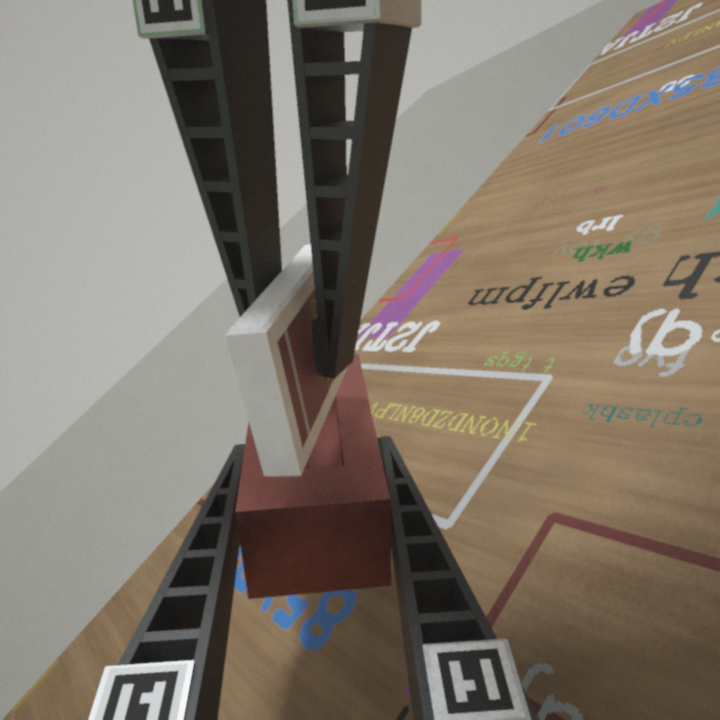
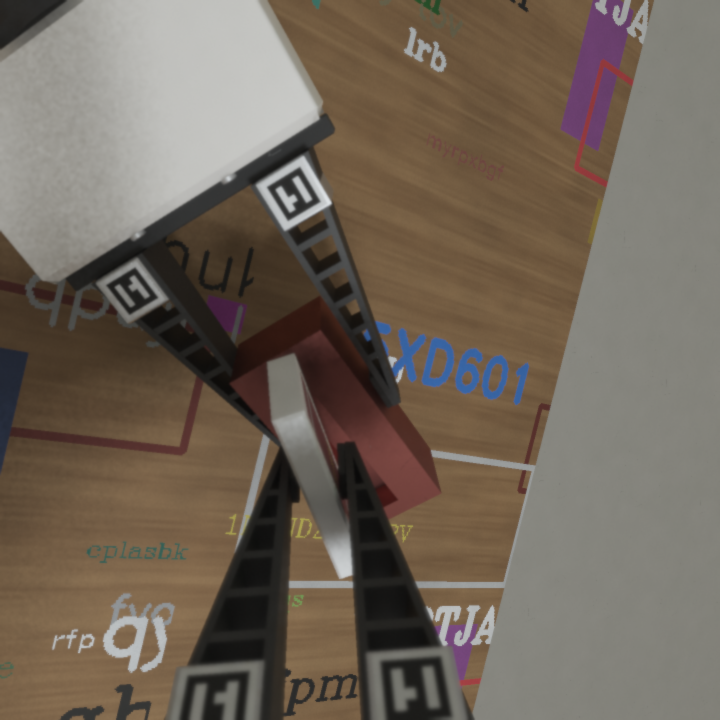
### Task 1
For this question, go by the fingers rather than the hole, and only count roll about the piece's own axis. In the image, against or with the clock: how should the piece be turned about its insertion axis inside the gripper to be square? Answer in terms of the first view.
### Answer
with the clock
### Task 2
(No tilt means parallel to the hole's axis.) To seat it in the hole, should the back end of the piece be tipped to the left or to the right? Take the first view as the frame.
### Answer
right
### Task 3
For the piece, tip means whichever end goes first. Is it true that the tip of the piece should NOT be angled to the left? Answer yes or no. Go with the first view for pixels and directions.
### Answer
no
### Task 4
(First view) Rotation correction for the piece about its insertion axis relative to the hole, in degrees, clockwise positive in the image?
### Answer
-16
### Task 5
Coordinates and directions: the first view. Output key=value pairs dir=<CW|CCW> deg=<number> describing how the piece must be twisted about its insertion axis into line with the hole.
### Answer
dir=CCW deg=16
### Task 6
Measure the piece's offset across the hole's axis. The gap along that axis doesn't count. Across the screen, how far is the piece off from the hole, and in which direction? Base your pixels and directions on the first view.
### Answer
0.8 mm to the left
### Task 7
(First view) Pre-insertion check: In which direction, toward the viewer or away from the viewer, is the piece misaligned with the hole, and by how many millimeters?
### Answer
Toward the viewer, 21.2 mm
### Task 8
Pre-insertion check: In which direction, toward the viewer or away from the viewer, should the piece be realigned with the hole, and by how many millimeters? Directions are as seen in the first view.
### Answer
Away from the viewer, 21.2 mm
